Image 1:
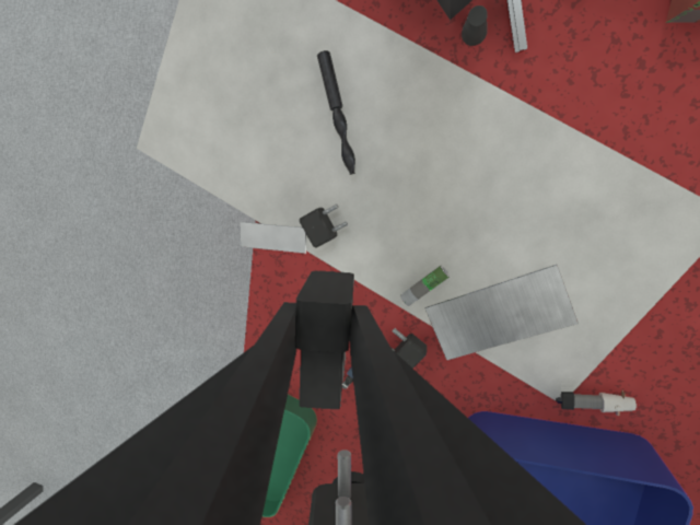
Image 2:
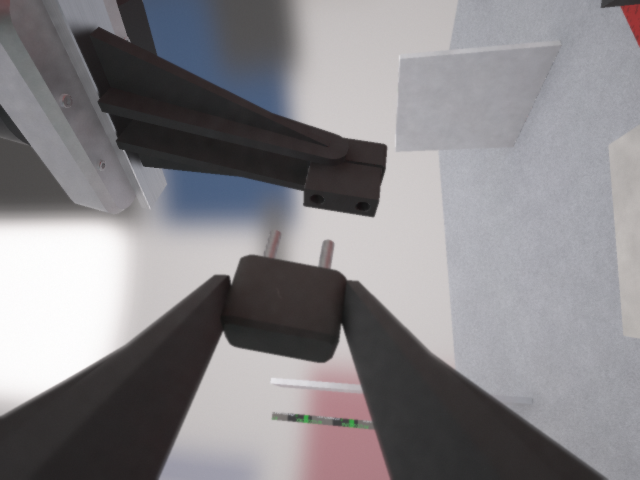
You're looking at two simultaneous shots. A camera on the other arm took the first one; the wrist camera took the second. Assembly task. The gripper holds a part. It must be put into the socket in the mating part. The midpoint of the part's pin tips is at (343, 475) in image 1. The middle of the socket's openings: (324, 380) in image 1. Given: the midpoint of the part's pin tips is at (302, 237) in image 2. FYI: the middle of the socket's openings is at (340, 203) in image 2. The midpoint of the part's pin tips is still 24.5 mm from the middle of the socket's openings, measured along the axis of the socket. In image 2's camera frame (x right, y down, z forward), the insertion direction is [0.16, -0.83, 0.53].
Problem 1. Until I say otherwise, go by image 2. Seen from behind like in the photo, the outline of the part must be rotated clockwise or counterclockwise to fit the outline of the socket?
counterclockwise

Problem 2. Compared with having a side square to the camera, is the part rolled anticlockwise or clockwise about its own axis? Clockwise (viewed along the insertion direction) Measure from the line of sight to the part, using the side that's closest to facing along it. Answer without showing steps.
anticlockwise

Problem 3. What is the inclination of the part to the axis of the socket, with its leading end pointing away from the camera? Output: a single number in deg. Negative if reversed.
3

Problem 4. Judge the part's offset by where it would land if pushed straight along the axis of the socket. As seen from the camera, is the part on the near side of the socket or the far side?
near

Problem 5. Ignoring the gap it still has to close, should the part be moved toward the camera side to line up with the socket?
No

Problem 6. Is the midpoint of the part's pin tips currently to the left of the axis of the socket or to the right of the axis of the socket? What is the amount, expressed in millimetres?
left, 12 mm

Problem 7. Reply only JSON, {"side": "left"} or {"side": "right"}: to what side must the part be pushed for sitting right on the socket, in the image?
{"side": "right"}

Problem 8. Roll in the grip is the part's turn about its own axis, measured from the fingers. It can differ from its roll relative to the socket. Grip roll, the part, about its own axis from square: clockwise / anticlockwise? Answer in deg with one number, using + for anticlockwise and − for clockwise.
0
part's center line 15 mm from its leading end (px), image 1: (344, 516)
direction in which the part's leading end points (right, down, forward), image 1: [0.00, -0.97, -0.23]
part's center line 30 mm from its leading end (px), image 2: (284, 314)
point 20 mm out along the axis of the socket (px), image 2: (333, 243)
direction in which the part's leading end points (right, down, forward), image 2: [0.15, -0.80, 0.58]
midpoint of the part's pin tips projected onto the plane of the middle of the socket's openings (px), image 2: (313, 186)
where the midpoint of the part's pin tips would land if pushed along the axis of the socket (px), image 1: (348, 402)
